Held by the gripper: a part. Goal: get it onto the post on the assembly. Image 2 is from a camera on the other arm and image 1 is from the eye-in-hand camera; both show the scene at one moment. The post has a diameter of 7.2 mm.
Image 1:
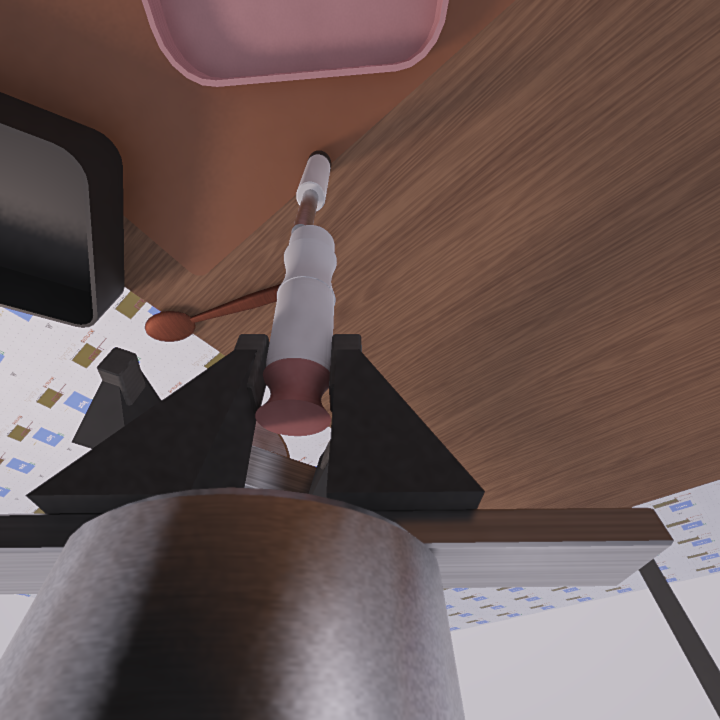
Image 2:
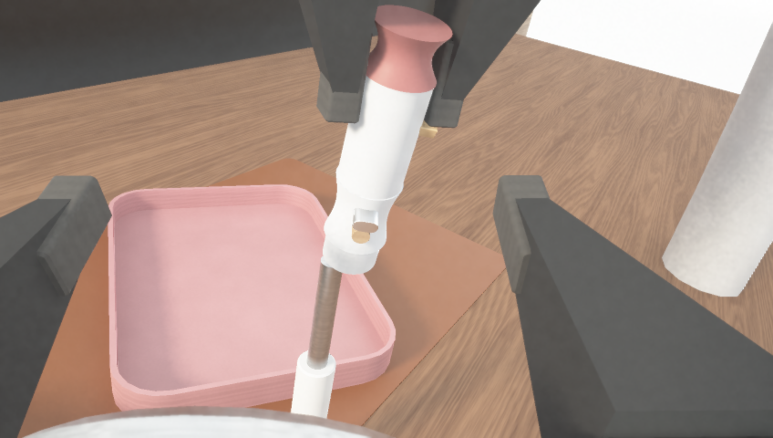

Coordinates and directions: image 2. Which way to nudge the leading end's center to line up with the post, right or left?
left
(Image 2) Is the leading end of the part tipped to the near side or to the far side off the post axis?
far side
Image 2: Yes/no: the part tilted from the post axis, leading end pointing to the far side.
yes
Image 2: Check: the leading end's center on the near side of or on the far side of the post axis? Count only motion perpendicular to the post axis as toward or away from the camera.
near side
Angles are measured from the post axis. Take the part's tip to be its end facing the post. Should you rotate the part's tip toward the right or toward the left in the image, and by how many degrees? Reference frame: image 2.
Toward the right, 4°
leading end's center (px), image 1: [312, 244]
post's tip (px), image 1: [301, 233]
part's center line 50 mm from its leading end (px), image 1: [301, 349]
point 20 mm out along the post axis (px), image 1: [295, 257]
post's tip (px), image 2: [332, 260]
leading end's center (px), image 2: [349, 255]
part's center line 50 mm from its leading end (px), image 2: [388, 110]
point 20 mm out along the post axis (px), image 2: [341, 203]
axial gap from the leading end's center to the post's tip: 4 mm
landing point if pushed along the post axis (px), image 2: [347, 265]
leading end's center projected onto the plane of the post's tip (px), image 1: [312, 240]
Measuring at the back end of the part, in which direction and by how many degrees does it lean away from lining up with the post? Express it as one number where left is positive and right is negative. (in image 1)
-3°
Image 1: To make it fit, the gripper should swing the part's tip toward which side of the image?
Right
